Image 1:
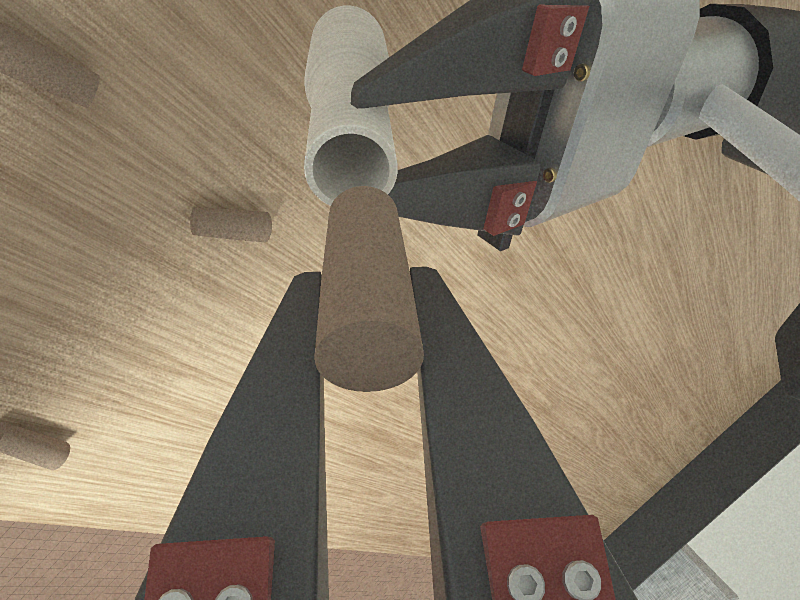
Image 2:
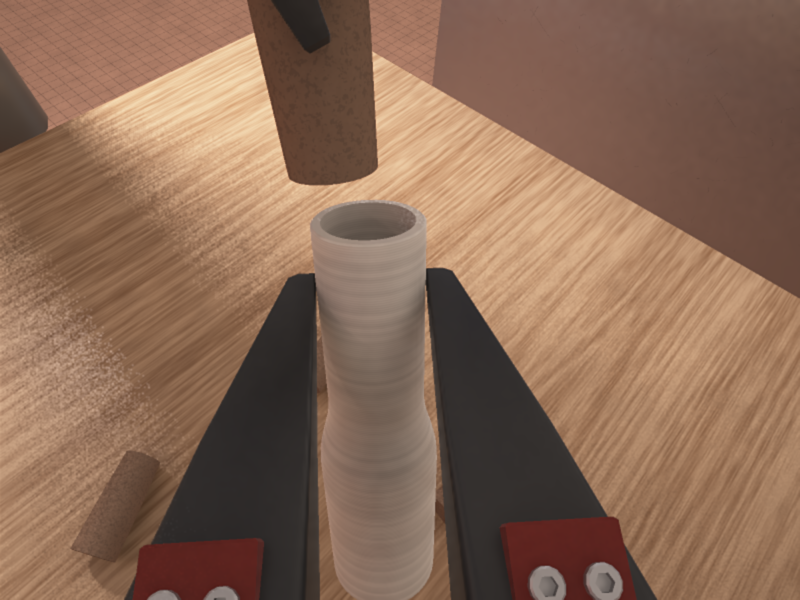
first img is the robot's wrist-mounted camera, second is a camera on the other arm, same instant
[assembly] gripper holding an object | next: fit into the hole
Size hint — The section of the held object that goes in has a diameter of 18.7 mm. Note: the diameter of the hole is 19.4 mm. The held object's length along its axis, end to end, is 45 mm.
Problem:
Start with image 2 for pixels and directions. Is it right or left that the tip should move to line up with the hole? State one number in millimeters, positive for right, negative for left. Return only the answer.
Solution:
+6.1
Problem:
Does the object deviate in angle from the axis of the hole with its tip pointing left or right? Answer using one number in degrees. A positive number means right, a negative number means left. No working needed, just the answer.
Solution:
+4
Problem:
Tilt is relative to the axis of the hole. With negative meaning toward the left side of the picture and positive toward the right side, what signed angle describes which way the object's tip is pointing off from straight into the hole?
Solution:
+4°
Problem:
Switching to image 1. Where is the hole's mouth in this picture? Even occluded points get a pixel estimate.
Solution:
[351, 170]
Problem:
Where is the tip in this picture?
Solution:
[363, 215]
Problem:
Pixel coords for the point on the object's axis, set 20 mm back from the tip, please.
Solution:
[365, 269]
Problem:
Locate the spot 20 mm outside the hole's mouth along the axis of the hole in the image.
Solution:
[352, 211]
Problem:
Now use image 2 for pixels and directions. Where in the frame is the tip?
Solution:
[333, 169]
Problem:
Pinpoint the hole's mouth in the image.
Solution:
[368, 219]
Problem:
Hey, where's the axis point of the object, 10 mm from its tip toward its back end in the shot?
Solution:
[325, 114]
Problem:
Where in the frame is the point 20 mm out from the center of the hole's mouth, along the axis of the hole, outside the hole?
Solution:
[363, 117]
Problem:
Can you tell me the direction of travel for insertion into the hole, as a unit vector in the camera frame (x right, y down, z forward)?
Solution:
[0.02, 0.85, 0.52]
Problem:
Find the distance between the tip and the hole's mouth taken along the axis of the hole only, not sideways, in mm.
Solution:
11.5
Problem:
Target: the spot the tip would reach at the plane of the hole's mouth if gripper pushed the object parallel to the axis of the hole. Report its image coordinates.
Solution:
[337, 227]
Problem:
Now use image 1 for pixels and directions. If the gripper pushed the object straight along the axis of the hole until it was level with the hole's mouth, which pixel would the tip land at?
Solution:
[362, 192]
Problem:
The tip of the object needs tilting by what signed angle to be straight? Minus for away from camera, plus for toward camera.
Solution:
-4°
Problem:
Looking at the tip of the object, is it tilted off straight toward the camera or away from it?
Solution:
Toward
